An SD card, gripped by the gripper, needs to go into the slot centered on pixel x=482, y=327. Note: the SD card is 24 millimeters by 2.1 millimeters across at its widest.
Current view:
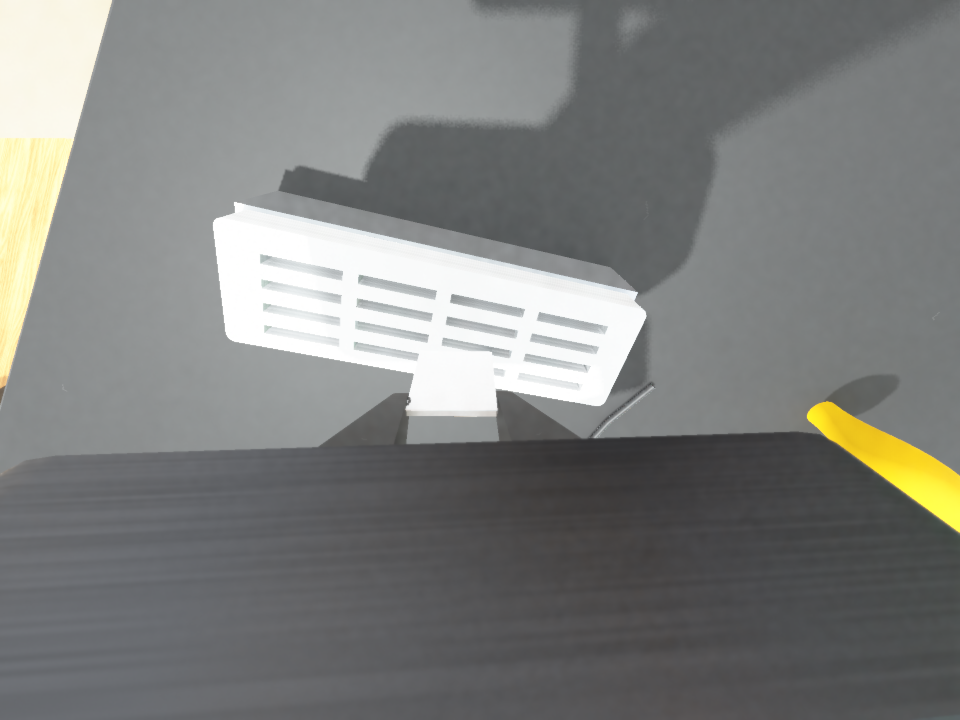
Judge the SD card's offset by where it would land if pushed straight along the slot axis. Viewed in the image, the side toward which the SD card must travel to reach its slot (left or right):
Right
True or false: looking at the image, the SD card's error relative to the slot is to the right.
False
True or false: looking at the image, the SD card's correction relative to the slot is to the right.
True
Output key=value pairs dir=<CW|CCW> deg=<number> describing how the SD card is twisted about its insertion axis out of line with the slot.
dir=CCW deg=12
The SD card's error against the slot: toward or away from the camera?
Away
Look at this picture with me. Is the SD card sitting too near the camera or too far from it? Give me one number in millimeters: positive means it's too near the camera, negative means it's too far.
-6 mm
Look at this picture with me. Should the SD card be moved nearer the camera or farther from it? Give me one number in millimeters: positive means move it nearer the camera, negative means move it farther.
+6 mm
